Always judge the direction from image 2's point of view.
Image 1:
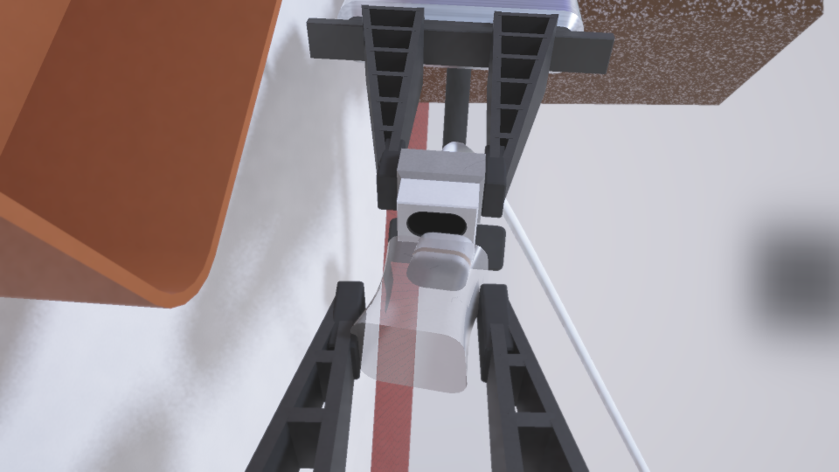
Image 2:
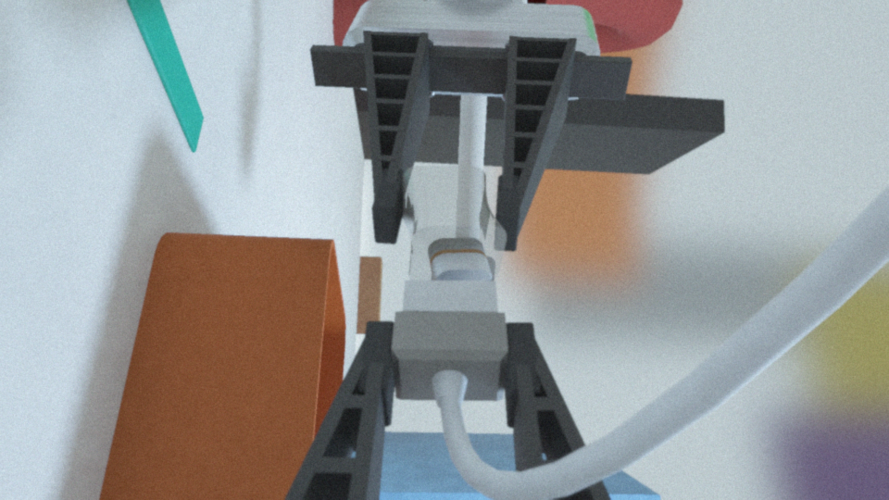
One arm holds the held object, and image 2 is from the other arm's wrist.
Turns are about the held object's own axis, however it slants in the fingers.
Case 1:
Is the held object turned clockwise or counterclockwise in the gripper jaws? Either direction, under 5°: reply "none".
clockwise
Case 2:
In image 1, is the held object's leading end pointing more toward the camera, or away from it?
away
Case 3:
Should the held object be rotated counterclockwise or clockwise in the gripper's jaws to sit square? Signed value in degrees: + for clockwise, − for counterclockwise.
-6
